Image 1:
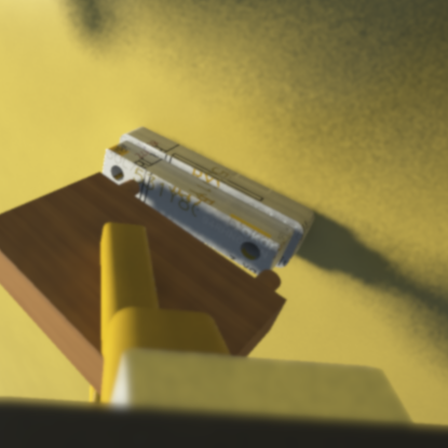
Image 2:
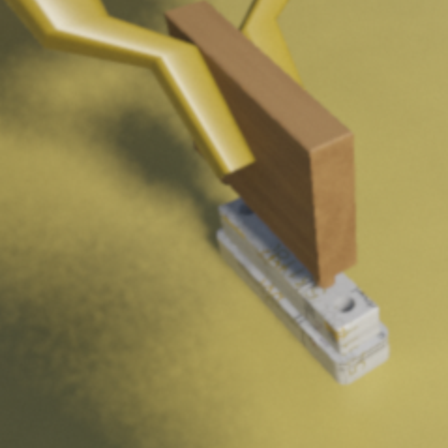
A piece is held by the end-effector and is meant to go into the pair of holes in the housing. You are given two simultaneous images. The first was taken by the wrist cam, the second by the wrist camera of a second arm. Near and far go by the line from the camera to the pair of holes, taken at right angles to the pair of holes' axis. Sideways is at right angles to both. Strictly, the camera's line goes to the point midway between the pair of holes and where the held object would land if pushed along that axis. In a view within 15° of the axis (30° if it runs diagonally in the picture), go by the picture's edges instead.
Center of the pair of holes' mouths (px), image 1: (177, 208)
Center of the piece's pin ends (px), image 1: (195, 227)
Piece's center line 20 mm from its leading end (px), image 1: (147, 259)
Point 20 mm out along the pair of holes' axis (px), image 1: (134, 240)
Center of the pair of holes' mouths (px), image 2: (293, 254)
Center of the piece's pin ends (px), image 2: (275, 229)
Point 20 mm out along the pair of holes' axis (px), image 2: (283, 194)
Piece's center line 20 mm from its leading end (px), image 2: (267, 171)
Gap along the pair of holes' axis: 3.0 mm
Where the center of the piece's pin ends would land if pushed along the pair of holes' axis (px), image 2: (276, 237)
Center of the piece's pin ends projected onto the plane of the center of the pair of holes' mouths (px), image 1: (201, 222)
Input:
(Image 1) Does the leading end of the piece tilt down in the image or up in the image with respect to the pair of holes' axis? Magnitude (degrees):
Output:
4.1° down
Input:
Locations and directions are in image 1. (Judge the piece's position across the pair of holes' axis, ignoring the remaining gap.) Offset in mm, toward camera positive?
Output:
3.6 mm
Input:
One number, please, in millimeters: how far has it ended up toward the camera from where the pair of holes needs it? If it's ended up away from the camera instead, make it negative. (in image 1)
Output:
+3.6 mm
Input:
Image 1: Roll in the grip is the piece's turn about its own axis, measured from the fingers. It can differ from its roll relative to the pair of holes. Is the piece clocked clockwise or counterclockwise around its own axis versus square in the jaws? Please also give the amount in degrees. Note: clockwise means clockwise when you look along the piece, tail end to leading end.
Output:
0.0°
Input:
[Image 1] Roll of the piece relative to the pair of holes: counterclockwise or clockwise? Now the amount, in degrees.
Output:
0.0°
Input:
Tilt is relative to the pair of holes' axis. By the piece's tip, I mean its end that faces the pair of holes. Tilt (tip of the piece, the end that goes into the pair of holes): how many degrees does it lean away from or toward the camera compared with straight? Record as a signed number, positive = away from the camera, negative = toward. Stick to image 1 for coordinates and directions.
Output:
-2.0°
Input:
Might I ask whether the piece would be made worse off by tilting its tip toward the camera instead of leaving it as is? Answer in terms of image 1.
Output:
Yes
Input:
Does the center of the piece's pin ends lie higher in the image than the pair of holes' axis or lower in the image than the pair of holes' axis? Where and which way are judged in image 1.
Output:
Lower
